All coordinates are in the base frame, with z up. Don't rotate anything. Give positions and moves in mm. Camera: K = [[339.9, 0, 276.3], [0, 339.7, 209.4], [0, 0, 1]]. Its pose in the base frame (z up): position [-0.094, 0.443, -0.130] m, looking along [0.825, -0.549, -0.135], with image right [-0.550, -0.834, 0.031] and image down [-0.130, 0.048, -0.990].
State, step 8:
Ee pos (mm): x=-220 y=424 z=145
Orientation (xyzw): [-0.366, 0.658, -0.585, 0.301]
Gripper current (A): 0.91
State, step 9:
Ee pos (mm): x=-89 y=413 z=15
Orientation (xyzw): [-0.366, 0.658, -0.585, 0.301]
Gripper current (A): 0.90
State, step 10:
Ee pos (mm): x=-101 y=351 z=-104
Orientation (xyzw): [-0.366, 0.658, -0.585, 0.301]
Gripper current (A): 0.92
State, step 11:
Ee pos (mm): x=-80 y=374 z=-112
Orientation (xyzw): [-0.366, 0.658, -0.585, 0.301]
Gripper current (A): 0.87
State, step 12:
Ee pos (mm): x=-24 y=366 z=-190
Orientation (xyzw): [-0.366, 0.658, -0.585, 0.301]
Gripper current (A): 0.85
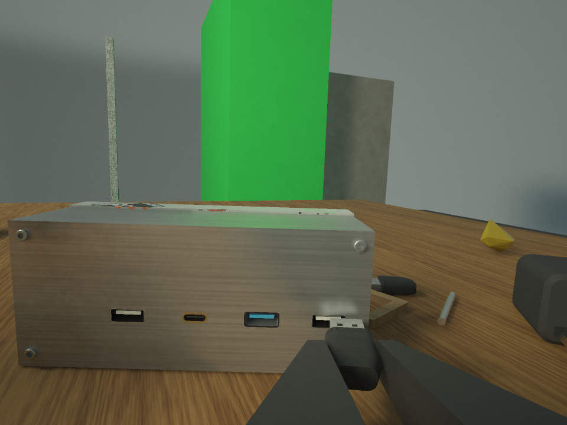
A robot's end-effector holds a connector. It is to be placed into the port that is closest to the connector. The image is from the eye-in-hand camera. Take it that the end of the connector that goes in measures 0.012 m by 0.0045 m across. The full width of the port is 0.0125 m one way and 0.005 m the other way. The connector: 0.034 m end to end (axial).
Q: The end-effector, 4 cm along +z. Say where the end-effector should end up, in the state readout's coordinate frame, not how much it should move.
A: x=-24 y=366 z=-150
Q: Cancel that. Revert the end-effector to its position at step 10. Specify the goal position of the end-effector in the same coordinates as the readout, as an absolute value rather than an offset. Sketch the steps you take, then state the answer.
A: Now at x=-24 y=366 z=-190
Move by x=-77 y=-15 z=86
x: -24 - 77 = -101
y: 366 - 15 = 351
z: -190 + 86 = -104
=> x=-101 y=351 z=-104
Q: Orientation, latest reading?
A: [-0.366, 0.658, -0.585, 0.301]
